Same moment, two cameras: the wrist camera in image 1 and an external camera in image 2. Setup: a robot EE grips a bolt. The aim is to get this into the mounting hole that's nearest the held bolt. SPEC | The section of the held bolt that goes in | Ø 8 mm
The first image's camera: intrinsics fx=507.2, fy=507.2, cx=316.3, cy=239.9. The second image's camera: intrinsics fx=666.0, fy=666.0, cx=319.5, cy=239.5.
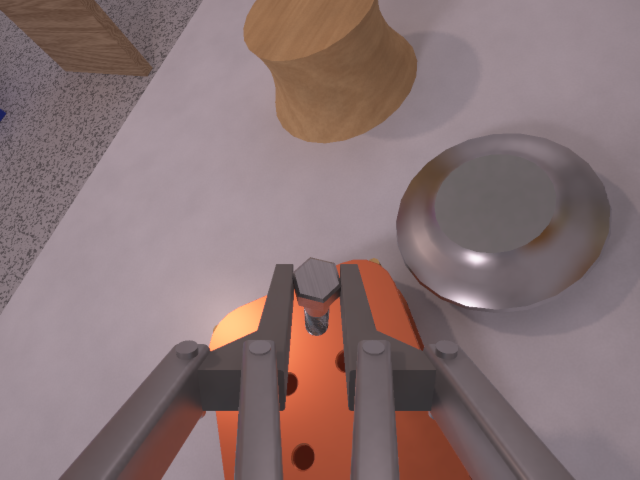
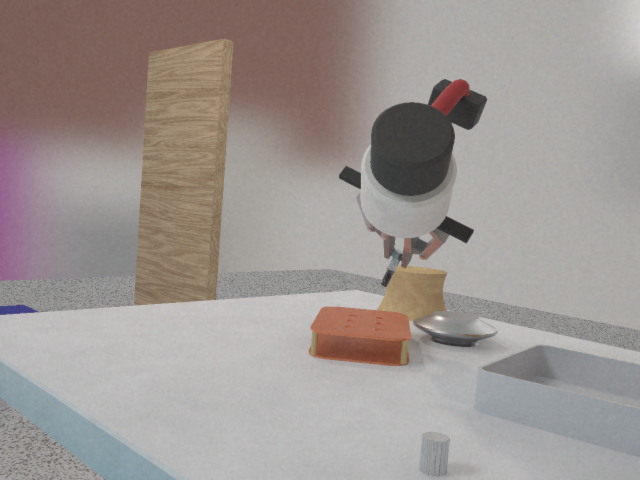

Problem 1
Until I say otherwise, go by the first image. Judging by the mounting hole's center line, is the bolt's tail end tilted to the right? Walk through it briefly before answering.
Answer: Tip at (316, 325)
30 mm back along its center line: (316, 288)
If it were straight, that would be at (278, 291)
The difference has a component of 35.9 px to the right
At about 3.25 px/mm, that's 35.9 / 3.25 = 11.0 mm
Its tail end leans asin(11.0 / 30) = 22° that way, so its tip points to the left
Answer: yes
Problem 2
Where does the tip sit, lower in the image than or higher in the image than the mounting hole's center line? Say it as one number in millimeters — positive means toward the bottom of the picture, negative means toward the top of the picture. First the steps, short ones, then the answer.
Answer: Tip at (316, 325), mounting hole at (346, 360)
Gap along the axis ≈ 30.3 mm
Pushed straight in, it lands at (345, 350)
Its miss has a component of 10.3 px toward the top of the picture
Scale that way ≈ 2.57 px/mm
Offset = 10.3 / 2.57 = 4.0 mm
Answer: -4.0
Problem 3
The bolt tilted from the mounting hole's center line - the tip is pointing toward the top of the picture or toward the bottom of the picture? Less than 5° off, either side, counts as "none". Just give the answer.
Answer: none
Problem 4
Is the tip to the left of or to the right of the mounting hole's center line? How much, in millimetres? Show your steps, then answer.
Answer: Tip at (316, 325), mounting hole at (346, 360)
Gap along the axis ≈ 30.3 mm
Pushed straight in, it lands at (345, 350)
Its miss has a component of 0.8 px to the left
Scale that way ≈ 2.5 px/mm
Offset = 0.8 / 2.5 = 0.3 mm
Answer: 0.3 mm left
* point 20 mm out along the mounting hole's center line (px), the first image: (328, 345)
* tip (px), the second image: (383, 285)
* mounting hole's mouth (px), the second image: (379, 317)
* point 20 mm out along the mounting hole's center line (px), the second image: (381, 297)
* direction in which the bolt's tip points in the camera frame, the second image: [-0.42, 0.89, 0.19]
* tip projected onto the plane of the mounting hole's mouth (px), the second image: (380, 317)
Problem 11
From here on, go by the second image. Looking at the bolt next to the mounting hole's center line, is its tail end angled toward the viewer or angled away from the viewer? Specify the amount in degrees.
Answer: 6° toward
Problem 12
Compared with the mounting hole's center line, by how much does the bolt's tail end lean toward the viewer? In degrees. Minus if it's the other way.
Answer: 6
